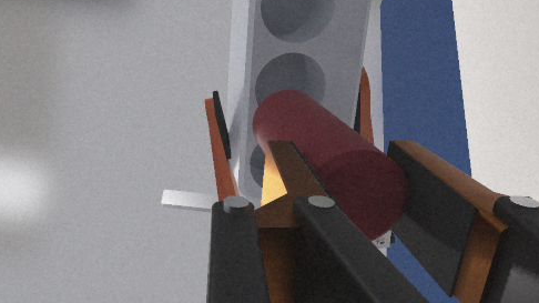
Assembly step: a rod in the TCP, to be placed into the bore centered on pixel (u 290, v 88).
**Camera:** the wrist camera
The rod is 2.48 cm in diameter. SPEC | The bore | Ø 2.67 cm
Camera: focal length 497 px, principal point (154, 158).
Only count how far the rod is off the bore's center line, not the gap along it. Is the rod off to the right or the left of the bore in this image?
The left
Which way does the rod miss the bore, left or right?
left
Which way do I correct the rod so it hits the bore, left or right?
right
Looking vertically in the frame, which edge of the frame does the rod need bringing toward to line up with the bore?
The top edge
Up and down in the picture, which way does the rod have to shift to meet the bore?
Up
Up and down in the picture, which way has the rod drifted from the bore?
Down
